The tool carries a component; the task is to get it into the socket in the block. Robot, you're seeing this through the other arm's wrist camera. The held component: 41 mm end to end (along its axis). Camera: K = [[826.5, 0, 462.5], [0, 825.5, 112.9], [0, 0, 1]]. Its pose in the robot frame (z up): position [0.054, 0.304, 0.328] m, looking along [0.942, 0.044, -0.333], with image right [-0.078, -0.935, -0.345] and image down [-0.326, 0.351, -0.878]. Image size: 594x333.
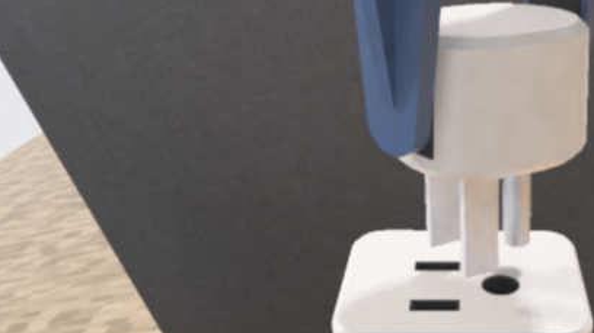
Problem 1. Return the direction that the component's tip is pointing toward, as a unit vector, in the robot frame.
[-0.04, 0.33, -0.94]
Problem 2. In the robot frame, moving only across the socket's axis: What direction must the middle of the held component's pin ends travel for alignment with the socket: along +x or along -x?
-x
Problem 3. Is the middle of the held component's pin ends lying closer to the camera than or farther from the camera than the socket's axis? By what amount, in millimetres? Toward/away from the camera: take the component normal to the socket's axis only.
4.7 mm farther
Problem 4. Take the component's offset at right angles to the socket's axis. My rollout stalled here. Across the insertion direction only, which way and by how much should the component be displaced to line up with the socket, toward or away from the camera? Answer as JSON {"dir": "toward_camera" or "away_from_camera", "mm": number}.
{"dir": "toward_camera", "mm": 4.7}
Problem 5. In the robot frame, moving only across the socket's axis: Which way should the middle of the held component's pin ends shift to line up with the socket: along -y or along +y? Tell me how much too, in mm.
3.9 mm +y
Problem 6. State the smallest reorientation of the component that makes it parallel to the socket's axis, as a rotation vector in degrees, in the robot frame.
[1, -2, -1]
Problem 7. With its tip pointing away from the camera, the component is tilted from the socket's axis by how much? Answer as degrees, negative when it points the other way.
-2
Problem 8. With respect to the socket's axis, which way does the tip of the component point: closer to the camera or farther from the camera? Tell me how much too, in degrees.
2° closer
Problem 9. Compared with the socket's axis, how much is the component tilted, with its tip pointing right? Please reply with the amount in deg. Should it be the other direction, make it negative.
1
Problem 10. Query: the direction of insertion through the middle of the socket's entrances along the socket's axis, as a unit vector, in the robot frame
[0.00, 0.35, -0.94]
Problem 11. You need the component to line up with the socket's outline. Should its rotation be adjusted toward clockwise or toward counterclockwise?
It should be adjusted toward clockwise.
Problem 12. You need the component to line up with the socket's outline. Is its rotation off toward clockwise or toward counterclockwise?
It's off toward counterclockwise.
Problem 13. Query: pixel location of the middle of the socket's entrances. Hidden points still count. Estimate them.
[466, 284]
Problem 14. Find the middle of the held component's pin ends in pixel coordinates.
[488, 250]
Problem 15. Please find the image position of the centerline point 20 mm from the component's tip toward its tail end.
[486, 142]
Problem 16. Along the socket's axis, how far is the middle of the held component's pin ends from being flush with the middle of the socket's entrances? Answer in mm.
4.0 mm
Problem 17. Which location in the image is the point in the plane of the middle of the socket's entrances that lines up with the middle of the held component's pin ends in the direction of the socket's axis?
[487, 271]
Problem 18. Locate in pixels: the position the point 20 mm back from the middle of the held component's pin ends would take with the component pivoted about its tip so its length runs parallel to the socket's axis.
[489, 144]
